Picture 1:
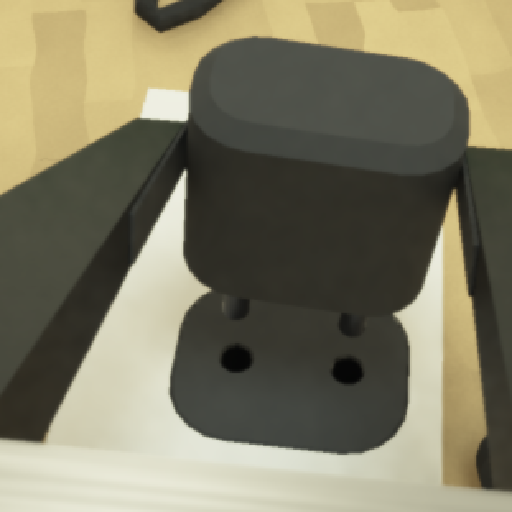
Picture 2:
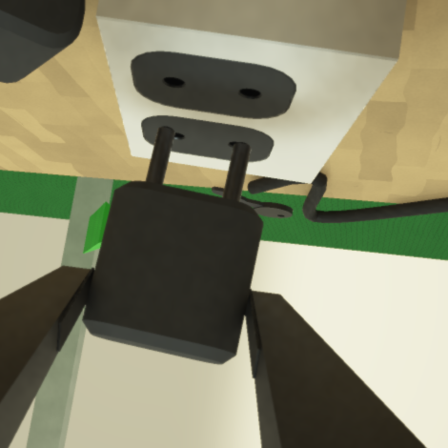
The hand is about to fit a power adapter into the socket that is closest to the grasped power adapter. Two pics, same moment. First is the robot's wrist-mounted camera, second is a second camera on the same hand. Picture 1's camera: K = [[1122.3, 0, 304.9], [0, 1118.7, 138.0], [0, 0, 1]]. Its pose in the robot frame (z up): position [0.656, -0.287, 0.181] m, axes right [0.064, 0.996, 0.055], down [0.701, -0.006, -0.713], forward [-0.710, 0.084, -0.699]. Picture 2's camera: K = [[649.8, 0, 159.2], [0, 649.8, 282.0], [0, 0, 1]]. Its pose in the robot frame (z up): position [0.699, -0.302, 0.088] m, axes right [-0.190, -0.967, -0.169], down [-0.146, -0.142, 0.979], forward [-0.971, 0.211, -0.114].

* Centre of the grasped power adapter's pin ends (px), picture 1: (293, 319)
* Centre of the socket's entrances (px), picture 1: (291, 363)
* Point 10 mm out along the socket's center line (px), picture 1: (294, 328)
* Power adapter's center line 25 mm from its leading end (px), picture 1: (309, 224)
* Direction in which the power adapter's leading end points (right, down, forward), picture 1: [-0.10, 0.67, 0.73]
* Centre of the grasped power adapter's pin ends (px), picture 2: (204, 137)
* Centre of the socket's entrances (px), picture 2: (211, 88)
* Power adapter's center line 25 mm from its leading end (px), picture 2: (182, 234)
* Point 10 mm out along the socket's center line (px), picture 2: (205, 126)
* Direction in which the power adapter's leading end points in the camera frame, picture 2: [0.22, -0.96, 0.16]
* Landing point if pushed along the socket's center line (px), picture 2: (213, 88)
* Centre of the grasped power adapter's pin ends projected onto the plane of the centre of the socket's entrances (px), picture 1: (289, 363)
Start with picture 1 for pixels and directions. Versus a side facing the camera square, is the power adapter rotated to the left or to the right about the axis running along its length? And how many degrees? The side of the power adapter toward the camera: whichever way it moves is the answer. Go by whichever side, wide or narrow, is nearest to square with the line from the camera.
Right, 2°
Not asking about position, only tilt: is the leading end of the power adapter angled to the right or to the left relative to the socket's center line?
Left
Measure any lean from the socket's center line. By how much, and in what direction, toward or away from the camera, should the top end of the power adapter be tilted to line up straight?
3° away from the camera
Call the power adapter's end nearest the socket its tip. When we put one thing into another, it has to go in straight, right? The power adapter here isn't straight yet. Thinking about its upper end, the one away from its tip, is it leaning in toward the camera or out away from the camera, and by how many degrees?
In toward the camera, 3 degrees.
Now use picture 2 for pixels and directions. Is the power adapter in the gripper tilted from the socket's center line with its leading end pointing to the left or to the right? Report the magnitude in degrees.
Right, 3°
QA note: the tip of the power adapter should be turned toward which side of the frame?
Left
